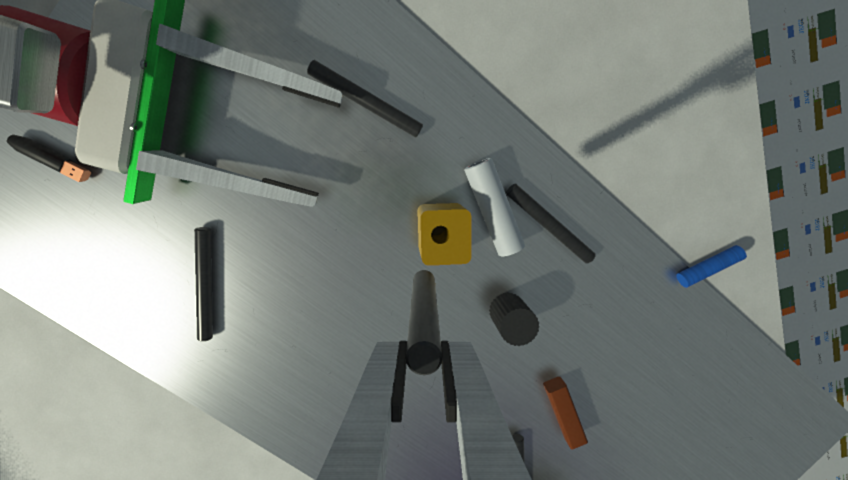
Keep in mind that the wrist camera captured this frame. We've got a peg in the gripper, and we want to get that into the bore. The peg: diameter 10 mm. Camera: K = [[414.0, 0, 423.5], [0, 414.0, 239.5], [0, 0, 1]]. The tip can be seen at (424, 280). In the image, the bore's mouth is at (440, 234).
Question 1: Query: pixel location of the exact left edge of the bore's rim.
(431, 235)
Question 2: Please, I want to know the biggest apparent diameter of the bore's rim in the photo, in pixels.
19 px
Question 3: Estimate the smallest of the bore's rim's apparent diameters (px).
18 px
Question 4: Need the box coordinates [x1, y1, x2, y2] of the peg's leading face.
[414, 271, 433, 288]
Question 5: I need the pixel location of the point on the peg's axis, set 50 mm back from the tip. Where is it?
(424, 320)
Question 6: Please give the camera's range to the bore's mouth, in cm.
25.6 cm
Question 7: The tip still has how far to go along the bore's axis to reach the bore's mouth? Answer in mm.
Hard to tell when looking along the axis: roughly 55 to 82 mm. A side view would settle it.
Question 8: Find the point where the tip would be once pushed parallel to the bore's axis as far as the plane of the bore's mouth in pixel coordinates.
(416, 246)
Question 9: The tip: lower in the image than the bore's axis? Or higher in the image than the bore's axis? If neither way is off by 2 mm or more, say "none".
Lower
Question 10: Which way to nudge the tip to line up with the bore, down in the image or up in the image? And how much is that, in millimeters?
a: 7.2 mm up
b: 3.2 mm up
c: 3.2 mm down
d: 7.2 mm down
a
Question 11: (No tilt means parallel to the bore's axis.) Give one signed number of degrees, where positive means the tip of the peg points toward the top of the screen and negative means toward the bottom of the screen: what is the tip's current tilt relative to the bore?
-1.6
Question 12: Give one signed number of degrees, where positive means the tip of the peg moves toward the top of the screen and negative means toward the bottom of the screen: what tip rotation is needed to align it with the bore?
1.6
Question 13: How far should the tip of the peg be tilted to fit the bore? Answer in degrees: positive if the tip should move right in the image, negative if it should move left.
-3.9°
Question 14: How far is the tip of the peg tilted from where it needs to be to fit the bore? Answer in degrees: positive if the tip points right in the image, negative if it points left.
+3.9°
